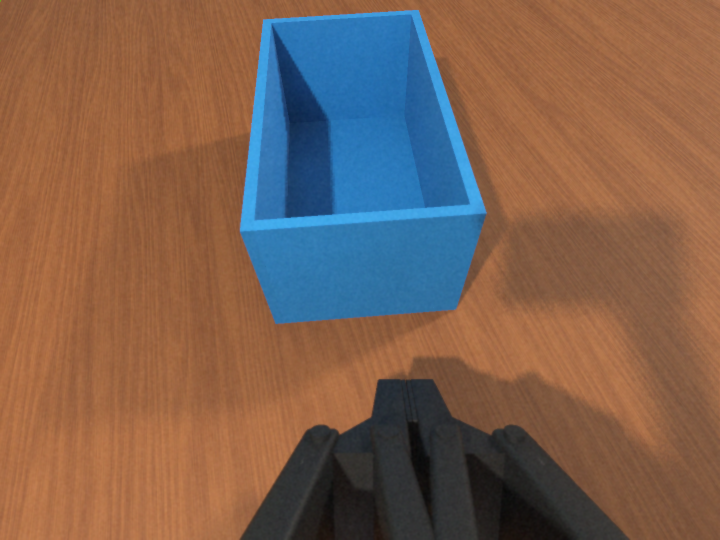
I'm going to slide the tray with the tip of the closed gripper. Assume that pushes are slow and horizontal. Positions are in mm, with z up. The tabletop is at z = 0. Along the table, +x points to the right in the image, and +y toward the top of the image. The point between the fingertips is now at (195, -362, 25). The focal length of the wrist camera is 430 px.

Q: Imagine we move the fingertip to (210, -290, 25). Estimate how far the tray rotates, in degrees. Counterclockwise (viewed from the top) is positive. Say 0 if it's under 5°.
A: 11
